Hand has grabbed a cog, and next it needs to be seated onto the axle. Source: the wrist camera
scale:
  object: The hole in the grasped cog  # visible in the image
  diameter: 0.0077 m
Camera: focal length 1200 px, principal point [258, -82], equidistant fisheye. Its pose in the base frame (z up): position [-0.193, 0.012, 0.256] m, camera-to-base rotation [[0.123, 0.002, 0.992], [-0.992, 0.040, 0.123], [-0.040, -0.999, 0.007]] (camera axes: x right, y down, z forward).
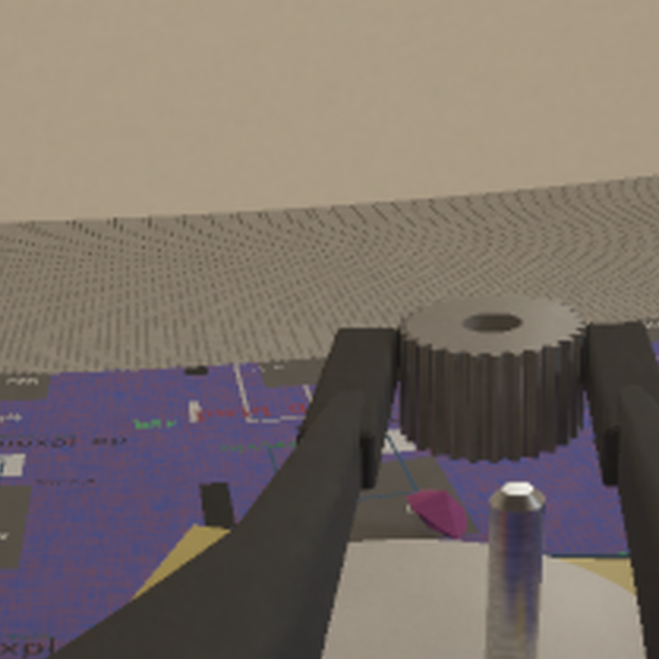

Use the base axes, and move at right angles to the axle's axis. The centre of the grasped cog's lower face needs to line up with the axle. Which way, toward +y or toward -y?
-y
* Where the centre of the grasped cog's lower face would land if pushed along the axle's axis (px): [490, 489]

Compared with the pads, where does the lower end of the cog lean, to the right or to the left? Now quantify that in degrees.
0 degrees

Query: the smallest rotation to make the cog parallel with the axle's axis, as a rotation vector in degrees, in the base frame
[0, 0, 0]
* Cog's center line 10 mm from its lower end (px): [492, 353]

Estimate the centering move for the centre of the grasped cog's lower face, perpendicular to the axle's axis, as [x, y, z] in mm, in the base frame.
[-0.2, -3.6, 0.0]
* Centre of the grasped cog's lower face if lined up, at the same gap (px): [519, 423]

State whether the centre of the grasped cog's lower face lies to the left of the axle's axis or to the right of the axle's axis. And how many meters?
0.0036 m left
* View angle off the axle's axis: 63 degrees
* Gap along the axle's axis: 0.0095 m

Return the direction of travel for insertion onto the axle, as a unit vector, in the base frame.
[0.00, 0.00, -1.00]

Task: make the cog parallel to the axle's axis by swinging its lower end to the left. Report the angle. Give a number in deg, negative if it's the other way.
0
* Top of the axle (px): [517, 488]
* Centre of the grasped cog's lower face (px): [491, 424]
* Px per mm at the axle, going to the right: 7.6
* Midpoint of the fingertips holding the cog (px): [490, 351]
